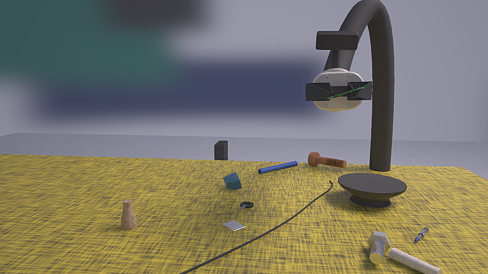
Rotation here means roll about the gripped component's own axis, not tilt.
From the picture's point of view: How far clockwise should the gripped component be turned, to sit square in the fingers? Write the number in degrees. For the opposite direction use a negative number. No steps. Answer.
+17
